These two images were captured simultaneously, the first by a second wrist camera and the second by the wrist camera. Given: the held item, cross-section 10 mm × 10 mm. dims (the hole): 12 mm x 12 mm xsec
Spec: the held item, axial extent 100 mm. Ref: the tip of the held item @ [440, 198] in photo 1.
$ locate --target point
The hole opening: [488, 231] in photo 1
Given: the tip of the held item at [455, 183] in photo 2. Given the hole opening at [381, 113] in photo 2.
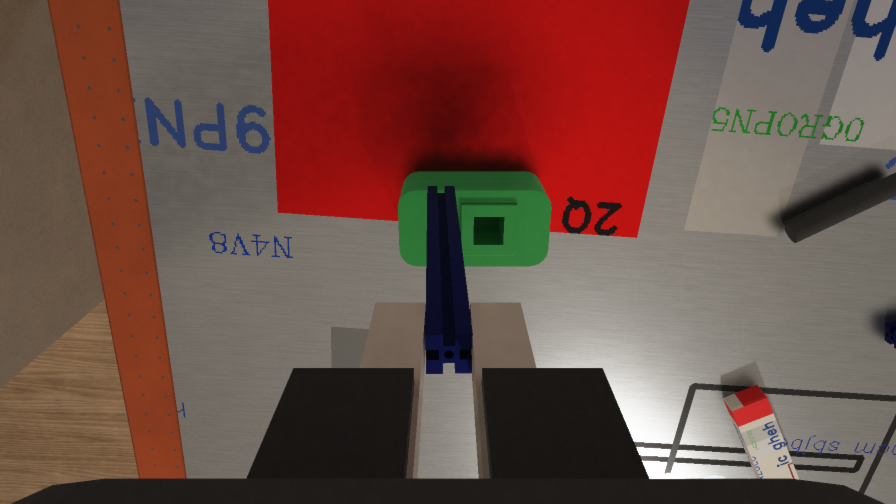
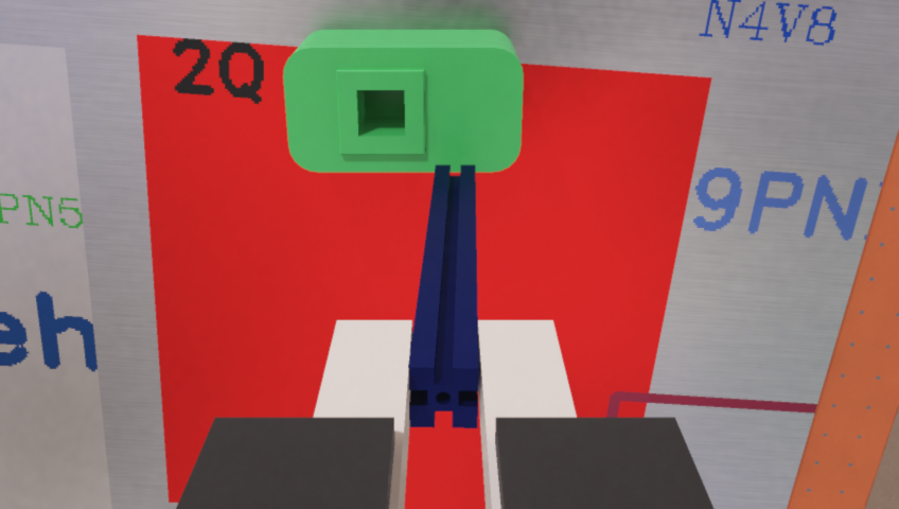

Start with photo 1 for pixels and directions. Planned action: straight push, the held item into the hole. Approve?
No. Shift the held item 17.3 mm right and 17.7 mm away from the camera. Then push it straight in.
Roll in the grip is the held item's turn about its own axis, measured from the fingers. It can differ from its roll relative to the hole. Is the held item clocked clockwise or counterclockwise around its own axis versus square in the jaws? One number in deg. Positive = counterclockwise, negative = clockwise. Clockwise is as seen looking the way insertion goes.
0
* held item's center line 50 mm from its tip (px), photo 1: [443, 255]
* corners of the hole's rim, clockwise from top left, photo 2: [356, 90], [404, 90], [405, 136], [358, 136]
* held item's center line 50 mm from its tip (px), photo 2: [451, 261]
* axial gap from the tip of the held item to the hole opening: 8.0 mm
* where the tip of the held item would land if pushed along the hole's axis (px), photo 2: [455, 173]
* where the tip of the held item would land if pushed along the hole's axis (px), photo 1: [441, 192]
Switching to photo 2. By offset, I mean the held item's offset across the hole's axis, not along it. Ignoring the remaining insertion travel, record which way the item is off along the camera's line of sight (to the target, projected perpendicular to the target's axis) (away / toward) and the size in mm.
Away, 14.0 mm
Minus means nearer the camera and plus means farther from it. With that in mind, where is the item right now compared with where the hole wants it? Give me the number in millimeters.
+14.0 mm
